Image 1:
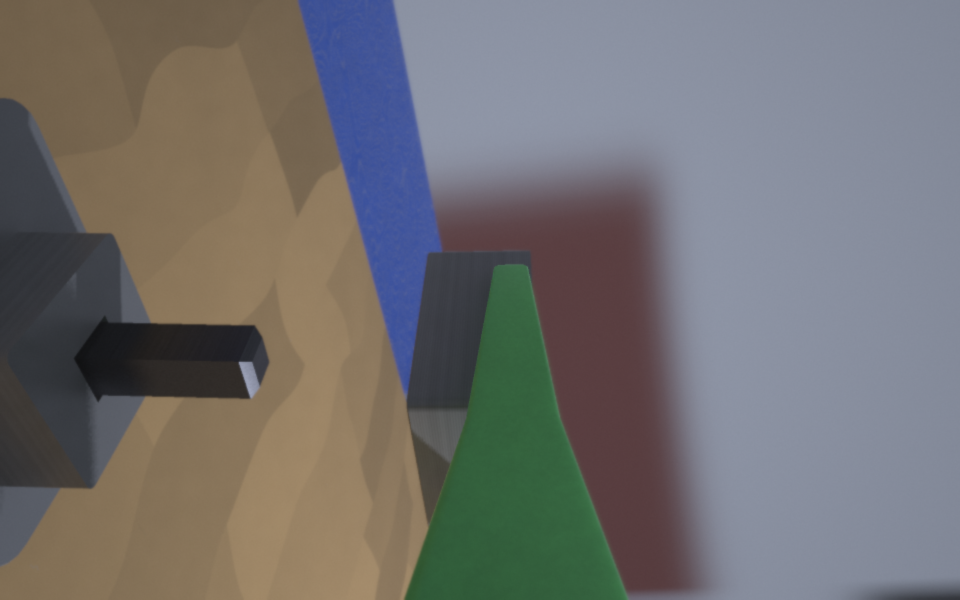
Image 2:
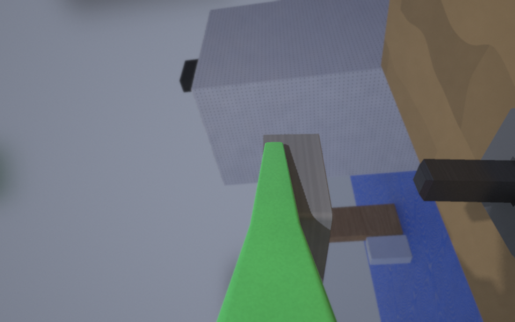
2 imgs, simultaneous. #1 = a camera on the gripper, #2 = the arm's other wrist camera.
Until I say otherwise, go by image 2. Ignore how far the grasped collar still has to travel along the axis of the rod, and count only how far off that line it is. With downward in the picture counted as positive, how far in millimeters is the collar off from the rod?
+12.1 mm
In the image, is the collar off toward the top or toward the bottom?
Bottom
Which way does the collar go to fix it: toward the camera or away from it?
Away from the camera, 4.6 mm.
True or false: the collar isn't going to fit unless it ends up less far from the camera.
False
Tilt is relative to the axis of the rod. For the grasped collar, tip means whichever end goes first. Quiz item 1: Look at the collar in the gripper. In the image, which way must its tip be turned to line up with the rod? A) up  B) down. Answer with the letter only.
B
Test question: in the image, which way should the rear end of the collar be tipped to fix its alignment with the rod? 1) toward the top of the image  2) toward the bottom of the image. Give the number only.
1
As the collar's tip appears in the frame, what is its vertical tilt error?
Tip tilted up
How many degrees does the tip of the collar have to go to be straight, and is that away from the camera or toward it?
2°, away from the camera
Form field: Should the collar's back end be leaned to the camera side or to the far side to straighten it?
The back end should be leaned 2° to the camera side.
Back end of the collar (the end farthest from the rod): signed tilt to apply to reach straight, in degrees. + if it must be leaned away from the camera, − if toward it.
-2°
